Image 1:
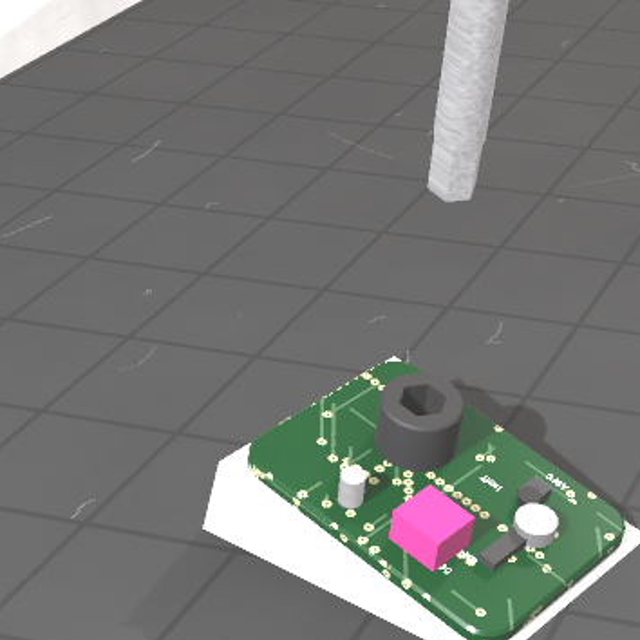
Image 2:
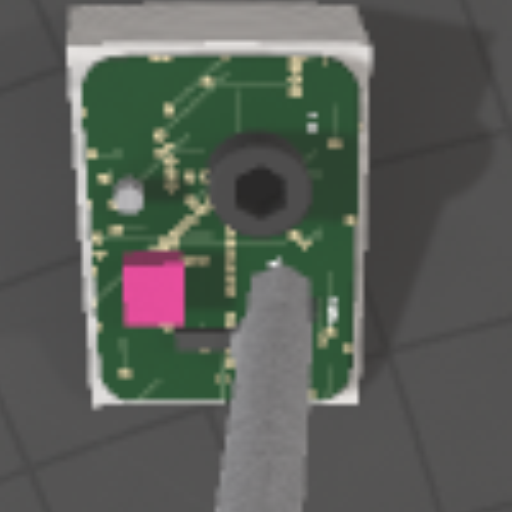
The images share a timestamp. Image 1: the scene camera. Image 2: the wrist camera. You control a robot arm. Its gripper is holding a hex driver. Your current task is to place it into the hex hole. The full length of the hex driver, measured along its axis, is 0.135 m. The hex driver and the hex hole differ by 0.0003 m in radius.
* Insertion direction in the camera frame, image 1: [-0.23, 0.71, 0.66]

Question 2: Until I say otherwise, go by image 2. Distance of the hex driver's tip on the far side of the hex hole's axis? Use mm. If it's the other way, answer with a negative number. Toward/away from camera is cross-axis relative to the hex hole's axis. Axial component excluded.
-0.5
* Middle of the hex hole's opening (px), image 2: (261, 192)

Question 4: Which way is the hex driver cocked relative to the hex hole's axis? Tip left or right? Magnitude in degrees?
Right, 7.1°
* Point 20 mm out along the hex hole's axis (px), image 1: (438, 302)
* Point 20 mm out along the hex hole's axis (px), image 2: (272, 236)
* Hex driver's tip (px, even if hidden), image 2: (280, 290)
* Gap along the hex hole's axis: 41.2 mm
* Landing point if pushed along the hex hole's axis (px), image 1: (418, 400)
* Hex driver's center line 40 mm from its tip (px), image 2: (262, 476)
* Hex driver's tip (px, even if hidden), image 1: (451, 187)
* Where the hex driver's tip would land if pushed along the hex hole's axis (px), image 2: (256, 189)

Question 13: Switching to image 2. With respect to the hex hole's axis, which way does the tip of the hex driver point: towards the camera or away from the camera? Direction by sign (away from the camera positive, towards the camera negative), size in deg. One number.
-3.2

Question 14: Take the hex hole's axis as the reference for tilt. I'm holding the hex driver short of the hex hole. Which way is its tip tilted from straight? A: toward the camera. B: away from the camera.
A
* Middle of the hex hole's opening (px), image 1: (422, 399)

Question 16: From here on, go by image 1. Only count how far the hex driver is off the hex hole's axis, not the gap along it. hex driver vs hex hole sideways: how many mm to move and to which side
0.7 mm, right
